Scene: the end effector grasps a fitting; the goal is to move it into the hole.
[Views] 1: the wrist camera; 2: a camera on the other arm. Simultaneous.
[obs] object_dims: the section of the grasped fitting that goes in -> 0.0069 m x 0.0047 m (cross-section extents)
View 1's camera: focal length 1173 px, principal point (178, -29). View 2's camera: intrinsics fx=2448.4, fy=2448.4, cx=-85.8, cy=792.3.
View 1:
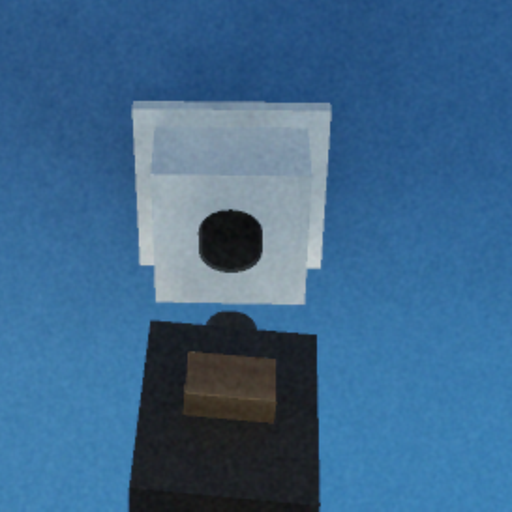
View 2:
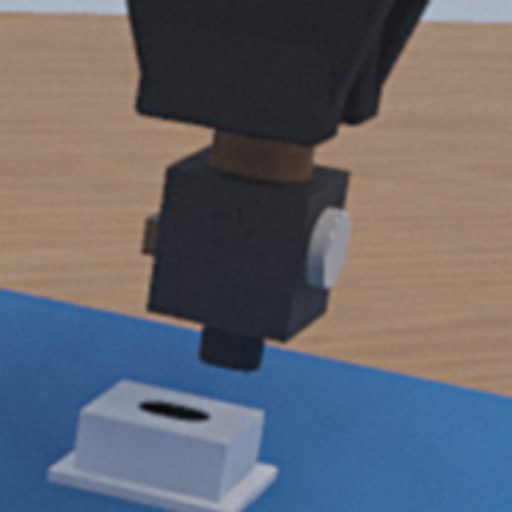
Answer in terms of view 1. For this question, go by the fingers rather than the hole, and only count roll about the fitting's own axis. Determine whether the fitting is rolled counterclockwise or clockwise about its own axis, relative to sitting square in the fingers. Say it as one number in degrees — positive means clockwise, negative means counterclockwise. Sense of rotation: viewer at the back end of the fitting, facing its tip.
3

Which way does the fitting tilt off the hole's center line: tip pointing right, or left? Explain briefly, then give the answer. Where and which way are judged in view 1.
Tip at (230, 335)
10 mm back along its center line: (225, 433)
If it were straight, that would be at (230, 433)
The difference has a component of 5.0 px left
At about 12.25 px/mm, that's 5.0 / 12.25 = 0.4 mm
Its back end leans asin(0.4 / 10) = 2° that way, so its tip points right
=> Right

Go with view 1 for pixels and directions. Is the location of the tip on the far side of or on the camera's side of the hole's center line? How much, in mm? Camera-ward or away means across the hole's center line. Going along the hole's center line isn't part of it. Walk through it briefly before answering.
View 1: tip at (230, 335), hole at (230, 241)
View 2: tip at (229, 363), hole at (174, 411)
Let g be the gap along the axis, d the offset away from view 1's camera, and s the offset to the right in view 1
s ≈ 0.0 mm
In view 1 it looks 8.2 mm out along the axis: 0.72 g + 0.7 d = 8.2
In view 2 it looks 5.8 mm out along the axis: 0.96 g - 0.07 d + 0.28 s = 5.8
Solving: g = 6.4 mm, d = 5.1 mm
=> 5.1 mm to the far side

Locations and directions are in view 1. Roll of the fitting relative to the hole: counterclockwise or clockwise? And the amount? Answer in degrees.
3° clockwise

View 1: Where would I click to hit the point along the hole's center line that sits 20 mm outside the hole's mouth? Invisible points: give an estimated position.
(229, 433)

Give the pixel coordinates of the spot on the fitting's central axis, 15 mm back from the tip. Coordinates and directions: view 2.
(251, 223)

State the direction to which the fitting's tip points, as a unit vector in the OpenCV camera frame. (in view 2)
[-0.09, 0.88, 0.47]

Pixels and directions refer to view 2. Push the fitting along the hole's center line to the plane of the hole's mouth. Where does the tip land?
(219, 421)

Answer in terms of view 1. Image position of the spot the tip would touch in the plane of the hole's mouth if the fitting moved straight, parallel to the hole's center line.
(230, 280)

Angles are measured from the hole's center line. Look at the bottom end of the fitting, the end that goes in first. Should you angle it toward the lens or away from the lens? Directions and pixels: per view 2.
toward

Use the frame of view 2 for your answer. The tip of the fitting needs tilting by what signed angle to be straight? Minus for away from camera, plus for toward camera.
+2°
